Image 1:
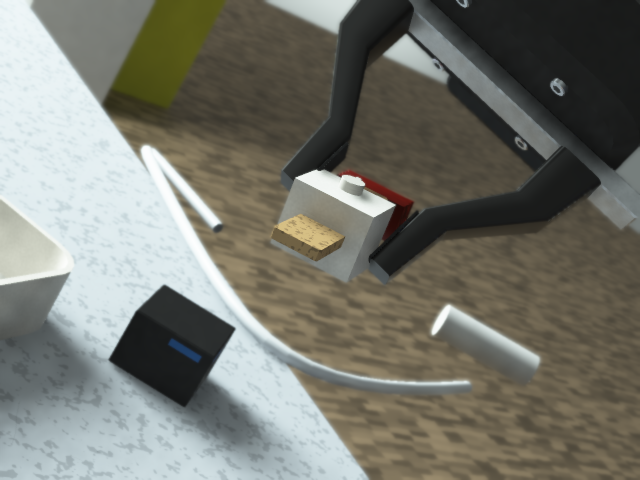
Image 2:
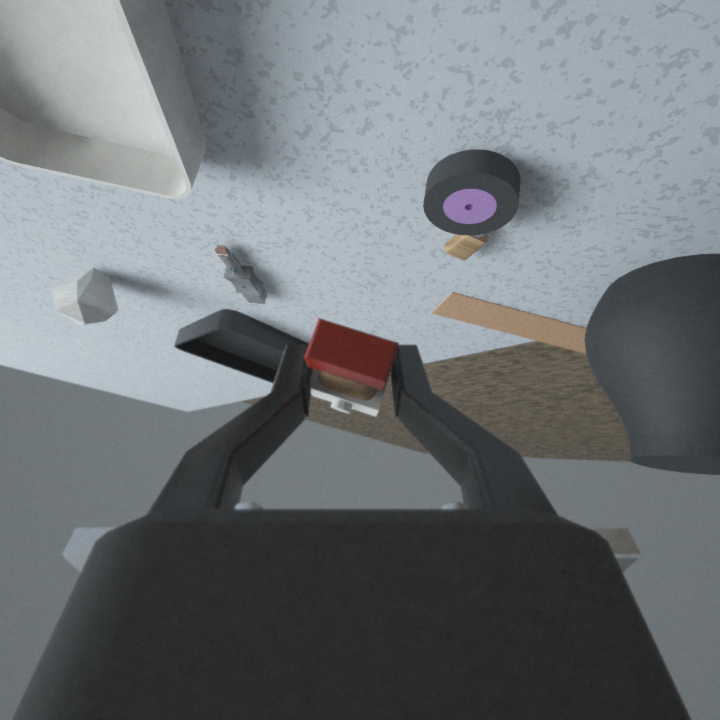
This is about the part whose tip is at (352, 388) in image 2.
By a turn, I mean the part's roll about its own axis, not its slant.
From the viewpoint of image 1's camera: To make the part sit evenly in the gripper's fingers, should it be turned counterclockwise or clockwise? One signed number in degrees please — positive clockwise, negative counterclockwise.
18
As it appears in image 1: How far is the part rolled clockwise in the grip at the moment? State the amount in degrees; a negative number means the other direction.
-18
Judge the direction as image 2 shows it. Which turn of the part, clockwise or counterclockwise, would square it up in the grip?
counterclockwise
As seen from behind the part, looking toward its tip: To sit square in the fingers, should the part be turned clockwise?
no
